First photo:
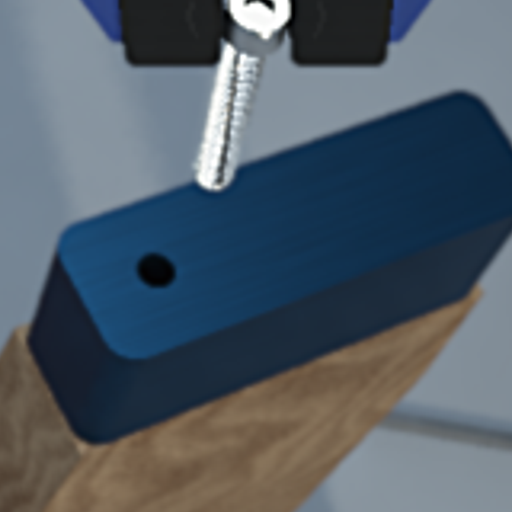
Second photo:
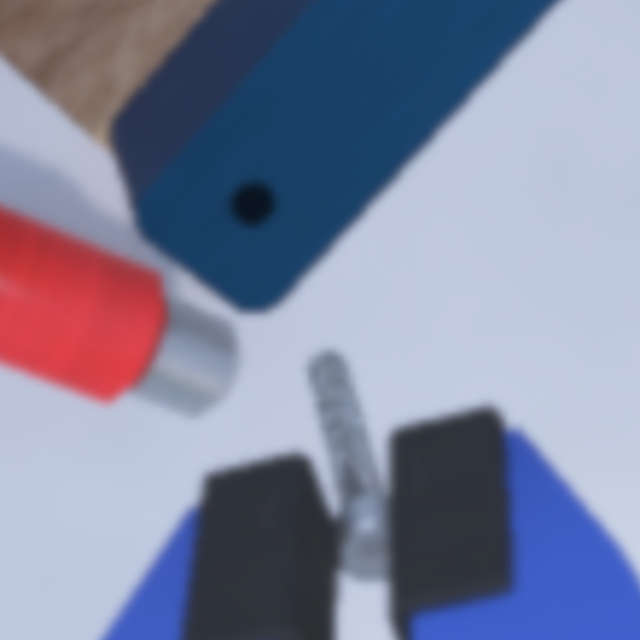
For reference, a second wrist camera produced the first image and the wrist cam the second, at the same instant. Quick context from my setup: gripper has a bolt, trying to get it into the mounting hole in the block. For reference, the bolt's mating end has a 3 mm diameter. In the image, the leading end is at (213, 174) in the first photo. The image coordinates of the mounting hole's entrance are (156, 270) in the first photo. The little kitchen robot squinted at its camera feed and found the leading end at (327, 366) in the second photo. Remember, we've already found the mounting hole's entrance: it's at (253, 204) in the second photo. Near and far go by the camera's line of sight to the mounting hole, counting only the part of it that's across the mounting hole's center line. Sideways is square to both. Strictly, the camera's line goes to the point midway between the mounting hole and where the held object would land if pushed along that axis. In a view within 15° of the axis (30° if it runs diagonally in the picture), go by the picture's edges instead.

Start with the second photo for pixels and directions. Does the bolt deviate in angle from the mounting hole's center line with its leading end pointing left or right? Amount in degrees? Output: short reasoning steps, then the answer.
Leading end at (327, 366)
20 mm back along its center line: (368, 526)
If it were straight, that would be at (394, 508)
The difference has a component of 30.6 px left
At about 16.46 px/mm, that's 30.6 / 16.46 = 1.9 mm
Its back end leans asin(1.9 / 20) = 5° that way, so its leading end points right
Answer: 5° right

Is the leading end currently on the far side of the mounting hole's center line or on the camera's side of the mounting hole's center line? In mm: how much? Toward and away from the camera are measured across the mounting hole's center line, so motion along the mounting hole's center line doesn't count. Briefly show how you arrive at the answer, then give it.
The second photo: leading end at (327, 366), mounting hole at (253, 204)
The first photo: leading end at (213, 174), mounting hole at (156, 270)
Let g be the gap along the axis, d the offset away from the second photo's camera, and s the offset to the right in the second photo
s ≈ -0.2 mm
In the second photo it looks 12.3 mm out along the axis: 0.4 g + 0.92 d = 12.3
In the first photo it looks 9.0 mm out along the axis: 0.52 g - 0.78 d + 0.34 s = 9.0
Solving: g = 22.7 mm, d = 3.5 mm
Answer: 3.5 mm to the far side
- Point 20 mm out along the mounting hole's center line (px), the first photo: (205, 154)
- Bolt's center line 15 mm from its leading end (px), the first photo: (242, 70)
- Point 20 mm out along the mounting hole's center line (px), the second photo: (302, 308)
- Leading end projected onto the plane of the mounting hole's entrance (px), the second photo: (268, 243)
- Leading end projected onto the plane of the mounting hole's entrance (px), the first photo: (156, 305)
